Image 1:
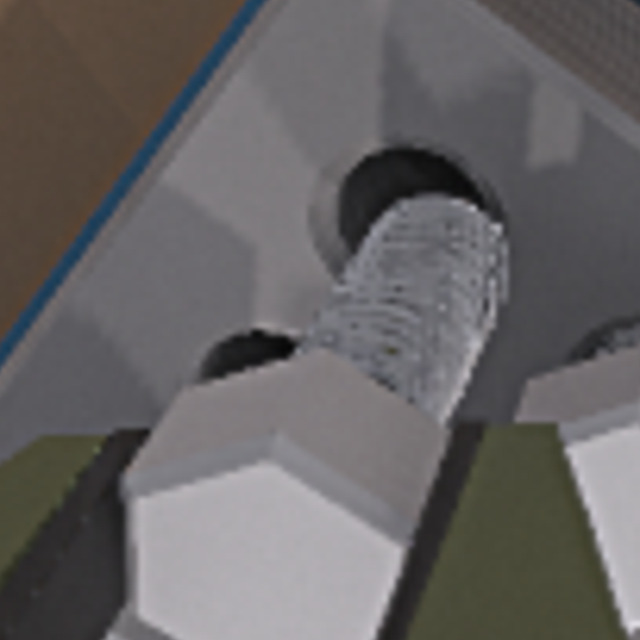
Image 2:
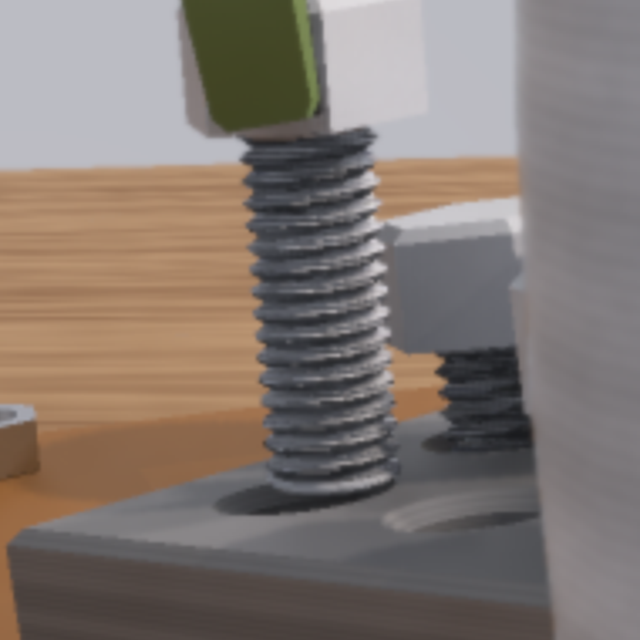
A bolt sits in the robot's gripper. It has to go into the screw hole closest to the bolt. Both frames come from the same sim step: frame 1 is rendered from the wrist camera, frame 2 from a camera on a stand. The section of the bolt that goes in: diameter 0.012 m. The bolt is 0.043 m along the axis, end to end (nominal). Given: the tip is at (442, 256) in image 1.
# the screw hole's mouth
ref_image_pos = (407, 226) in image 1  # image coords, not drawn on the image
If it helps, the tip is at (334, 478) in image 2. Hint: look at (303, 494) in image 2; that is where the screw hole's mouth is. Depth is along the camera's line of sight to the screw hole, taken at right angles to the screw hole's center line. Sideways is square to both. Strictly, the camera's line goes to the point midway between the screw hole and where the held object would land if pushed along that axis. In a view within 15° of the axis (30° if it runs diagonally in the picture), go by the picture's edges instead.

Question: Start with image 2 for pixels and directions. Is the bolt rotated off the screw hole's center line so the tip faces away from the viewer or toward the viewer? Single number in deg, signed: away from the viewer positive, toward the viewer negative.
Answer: 4

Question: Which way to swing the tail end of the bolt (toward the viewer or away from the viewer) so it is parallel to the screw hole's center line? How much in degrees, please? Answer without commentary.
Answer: 4° away

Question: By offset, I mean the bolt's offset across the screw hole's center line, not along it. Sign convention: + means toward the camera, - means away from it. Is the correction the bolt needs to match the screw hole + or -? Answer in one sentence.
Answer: The correction is +.

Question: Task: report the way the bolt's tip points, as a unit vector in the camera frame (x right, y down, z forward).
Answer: [0.10, 0.96, 0.25]

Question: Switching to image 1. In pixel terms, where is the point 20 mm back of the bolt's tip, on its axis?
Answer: (371, 388)

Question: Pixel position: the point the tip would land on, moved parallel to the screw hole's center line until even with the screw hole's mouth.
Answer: (443, 253)

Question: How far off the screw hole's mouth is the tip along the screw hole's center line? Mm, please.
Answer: 1 mm

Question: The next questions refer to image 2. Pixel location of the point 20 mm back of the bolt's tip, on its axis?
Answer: (316, 252)

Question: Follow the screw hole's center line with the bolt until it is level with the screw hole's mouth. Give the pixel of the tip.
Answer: (335, 485)

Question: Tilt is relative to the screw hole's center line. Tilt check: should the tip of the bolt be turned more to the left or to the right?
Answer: right

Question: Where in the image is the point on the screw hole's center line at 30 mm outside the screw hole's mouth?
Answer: (256, 150)
